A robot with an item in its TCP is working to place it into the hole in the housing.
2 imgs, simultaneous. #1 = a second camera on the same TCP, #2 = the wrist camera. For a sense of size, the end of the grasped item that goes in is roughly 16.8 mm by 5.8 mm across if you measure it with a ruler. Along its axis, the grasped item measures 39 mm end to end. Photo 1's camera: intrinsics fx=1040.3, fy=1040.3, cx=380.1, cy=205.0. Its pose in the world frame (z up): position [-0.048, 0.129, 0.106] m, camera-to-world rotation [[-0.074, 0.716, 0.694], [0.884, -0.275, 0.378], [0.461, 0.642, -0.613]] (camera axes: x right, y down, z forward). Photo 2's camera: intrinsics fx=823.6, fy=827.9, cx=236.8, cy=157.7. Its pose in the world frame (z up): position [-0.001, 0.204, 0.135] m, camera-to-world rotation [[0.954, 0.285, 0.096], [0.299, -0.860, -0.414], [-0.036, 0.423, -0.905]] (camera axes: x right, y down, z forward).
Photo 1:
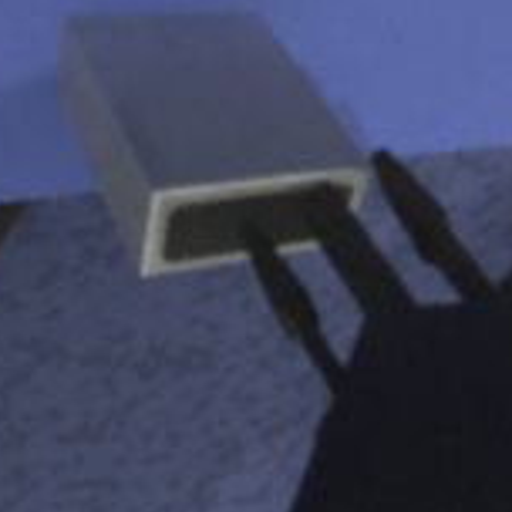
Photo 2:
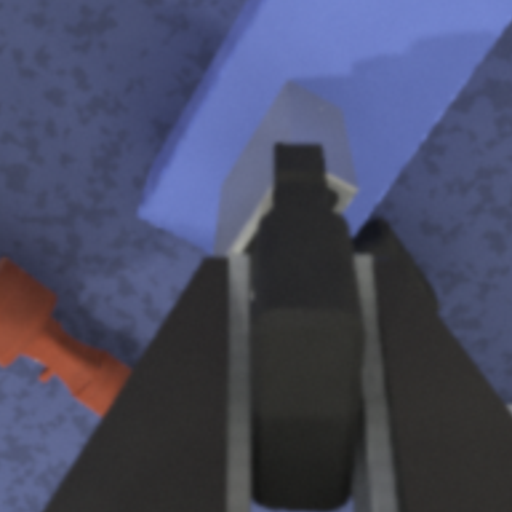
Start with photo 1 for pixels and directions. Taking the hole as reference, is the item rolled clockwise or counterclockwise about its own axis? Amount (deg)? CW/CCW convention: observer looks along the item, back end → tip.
Counterclockwise, 29°
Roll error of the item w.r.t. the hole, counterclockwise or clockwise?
Counterclockwise
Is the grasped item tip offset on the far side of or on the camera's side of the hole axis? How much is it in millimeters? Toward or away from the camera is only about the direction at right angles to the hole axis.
Far side, 2.0 mm
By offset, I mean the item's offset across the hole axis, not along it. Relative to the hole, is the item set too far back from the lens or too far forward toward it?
Too far back from the lens, 2.0 mm.
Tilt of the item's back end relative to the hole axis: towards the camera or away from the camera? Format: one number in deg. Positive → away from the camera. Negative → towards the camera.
-1
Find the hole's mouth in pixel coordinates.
[260, 222]
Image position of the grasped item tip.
[319, 205]
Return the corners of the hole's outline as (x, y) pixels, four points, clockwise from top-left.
[169, 205], [356, 182], [339, 237], [159, 265]
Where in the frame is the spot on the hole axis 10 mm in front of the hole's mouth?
[308, 301]
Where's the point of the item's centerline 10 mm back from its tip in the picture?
[370, 280]
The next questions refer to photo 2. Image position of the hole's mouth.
[282, 237]
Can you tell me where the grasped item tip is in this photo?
[295, 200]
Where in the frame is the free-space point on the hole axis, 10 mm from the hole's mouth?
[283, 282]
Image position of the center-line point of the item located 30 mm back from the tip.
[301, 357]
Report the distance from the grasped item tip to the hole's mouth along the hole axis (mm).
0.2 mm
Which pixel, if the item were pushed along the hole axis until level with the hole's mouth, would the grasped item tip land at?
[295, 199]
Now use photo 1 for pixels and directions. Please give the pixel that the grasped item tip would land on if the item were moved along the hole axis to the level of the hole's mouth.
[318, 203]
